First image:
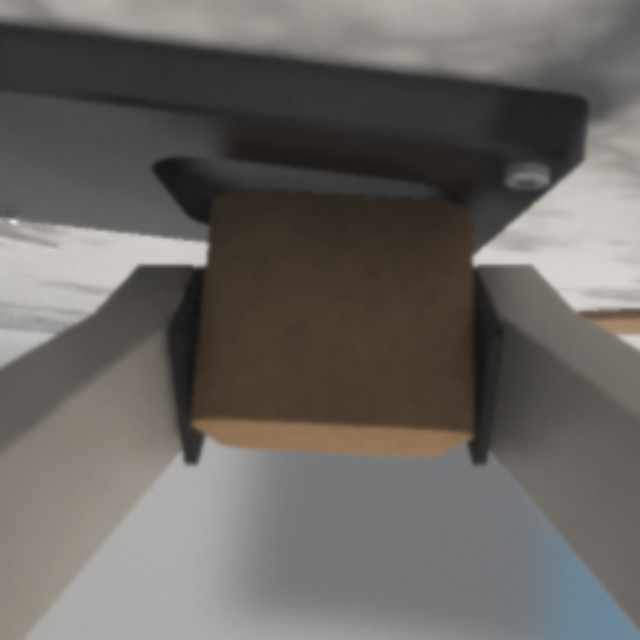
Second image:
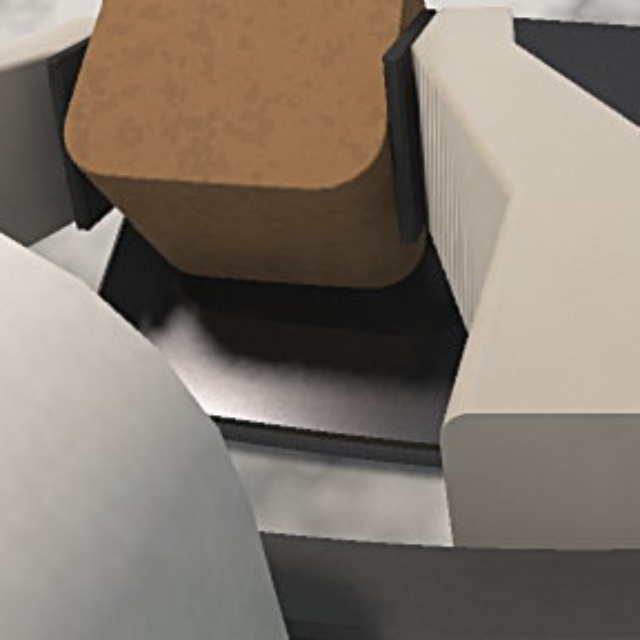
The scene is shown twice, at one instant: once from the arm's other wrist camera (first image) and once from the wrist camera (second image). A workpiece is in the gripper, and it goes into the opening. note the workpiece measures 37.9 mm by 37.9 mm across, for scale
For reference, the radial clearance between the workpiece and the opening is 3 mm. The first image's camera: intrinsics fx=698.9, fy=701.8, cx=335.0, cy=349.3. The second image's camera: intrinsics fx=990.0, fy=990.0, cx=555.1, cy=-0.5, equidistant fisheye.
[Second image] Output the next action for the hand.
Swing the workpiece's rear end 7.1° to the right and 8.5° away from the viewer, pivoting on its leading end. Shift the workpiece 4.5 mm to the right and 3.9 mm toward the viewer. Then guide it straight in.
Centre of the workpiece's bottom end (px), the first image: [340, 246]
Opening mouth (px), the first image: [308, 212]
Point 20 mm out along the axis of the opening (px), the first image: [294, 337]
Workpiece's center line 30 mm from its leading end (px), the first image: [331, 432]
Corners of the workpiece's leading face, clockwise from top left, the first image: [203, 186], [483, 200], [438, 289], [237, 279]
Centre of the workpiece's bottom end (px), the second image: [300, 155]
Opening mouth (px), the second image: [340, 188]
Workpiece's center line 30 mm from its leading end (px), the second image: [240, 38]
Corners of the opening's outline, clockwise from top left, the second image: [233, 61], [507, 83], [480, 343], [154, 303]
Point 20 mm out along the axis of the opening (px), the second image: [323, 98]
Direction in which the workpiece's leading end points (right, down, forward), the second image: [0.02, 0.58, 0.82]
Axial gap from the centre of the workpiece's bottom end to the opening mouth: 4.4 mm
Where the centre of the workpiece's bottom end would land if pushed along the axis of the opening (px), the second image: [305, 173]
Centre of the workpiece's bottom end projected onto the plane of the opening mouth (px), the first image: [343, 219]
